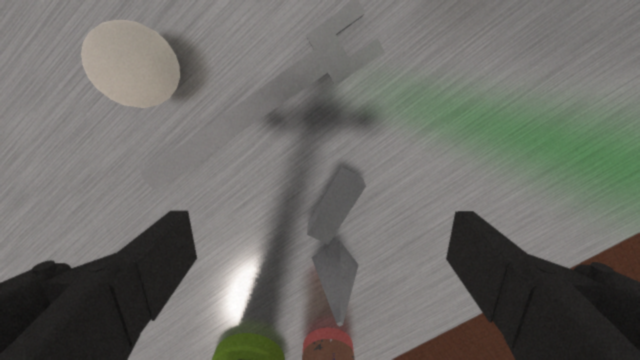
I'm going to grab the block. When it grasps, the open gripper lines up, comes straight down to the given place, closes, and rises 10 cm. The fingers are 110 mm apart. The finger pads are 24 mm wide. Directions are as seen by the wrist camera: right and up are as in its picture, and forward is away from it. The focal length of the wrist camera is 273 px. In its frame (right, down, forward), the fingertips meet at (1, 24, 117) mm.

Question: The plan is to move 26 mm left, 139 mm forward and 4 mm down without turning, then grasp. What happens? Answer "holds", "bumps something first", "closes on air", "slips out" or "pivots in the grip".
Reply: bumps something first

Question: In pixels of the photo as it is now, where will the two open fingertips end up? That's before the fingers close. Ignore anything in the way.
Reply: (234, 209) and (351, 209)

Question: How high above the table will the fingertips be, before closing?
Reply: 15 mm

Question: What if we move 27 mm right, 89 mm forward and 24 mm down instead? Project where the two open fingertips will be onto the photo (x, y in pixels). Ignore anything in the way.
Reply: (283, 242) and (429, 242)

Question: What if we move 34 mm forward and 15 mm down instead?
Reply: (221, 250) and (420, 251)

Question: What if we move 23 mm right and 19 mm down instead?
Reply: (247, 279) and (504, 280)

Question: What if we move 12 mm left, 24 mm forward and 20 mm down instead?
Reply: (191, 265) and (404, 265)

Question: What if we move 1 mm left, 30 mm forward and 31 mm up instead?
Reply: (217, 166) and (422, 166)

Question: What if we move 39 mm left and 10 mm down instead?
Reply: (102, 257) and (359, 258)

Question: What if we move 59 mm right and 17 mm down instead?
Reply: (329, 275) and (587, 276)
